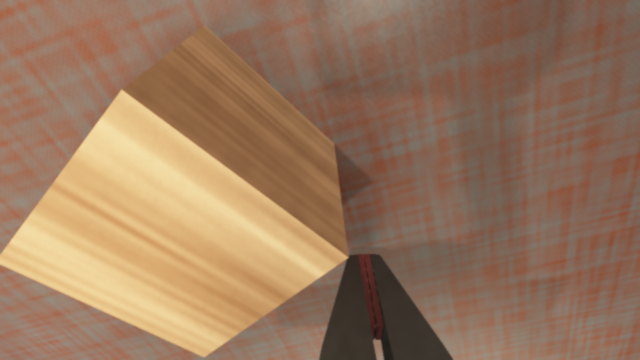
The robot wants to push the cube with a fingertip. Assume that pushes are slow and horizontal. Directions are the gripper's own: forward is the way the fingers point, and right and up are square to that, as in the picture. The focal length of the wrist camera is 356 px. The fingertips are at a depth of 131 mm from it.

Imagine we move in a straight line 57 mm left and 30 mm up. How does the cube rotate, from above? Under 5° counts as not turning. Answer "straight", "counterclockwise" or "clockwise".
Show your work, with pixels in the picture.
The push goes from (363, 259) to (189, 199).
In the picture, it goes mostly left.
The center of mass is at (204, 188). Projected to the push's height, it's at (220, 152).
The push's line passes below the center of mass.
Pushing left, below the center of mass, turns it clockwise.
Answer: clockwise
